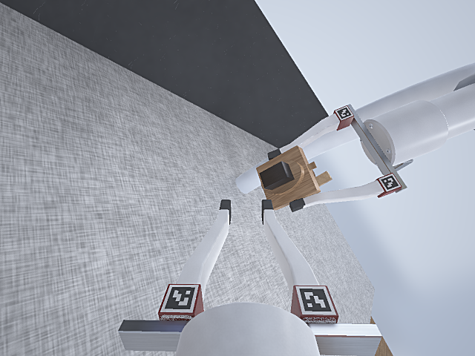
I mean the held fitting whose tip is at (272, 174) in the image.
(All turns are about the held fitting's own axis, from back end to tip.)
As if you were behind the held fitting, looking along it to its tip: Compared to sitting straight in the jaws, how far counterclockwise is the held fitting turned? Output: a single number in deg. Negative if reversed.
4
